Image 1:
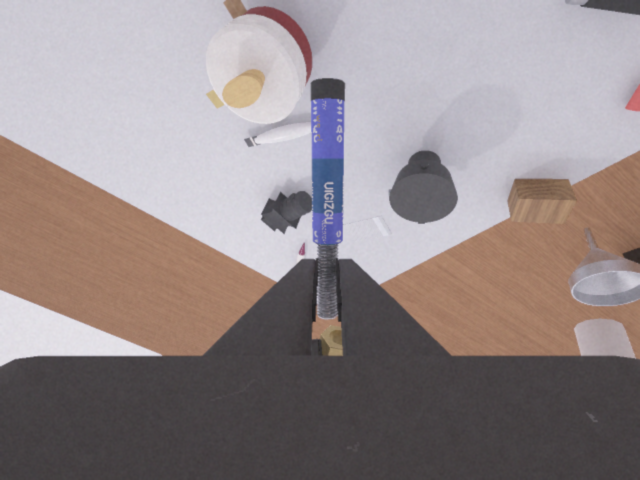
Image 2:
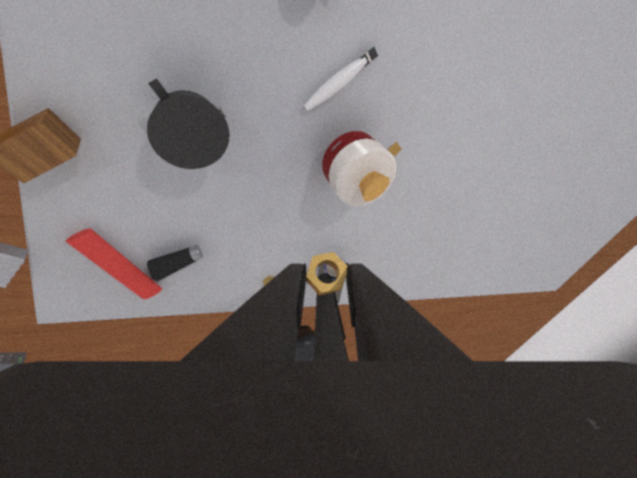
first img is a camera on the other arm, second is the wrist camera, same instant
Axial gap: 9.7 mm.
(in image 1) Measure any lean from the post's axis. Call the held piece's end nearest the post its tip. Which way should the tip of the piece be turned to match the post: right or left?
Left
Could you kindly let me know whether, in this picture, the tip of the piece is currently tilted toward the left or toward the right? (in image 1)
The tip is tilted toward the right.
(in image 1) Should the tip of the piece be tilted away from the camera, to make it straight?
Yes
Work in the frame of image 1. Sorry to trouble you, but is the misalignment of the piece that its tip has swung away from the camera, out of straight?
No
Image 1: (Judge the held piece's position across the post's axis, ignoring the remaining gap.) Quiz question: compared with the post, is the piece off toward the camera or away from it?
Toward it
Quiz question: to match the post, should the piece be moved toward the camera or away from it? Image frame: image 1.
Away from it
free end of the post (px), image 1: (327, 314)
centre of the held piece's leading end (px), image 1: (340, 337)
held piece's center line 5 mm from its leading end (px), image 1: (337, 345)
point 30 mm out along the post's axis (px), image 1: (327, 371)
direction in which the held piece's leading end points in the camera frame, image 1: [0.21, -0.91, -0.37]
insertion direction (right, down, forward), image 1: [0.00, -0.97, -0.23]
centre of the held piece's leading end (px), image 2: (324, 275)
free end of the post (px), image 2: (335, 266)
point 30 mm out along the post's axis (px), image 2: (335, 263)
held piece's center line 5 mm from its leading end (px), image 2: (326, 273)
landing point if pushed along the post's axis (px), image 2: (325, 275)
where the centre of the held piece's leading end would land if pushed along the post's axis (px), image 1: (340, 318)
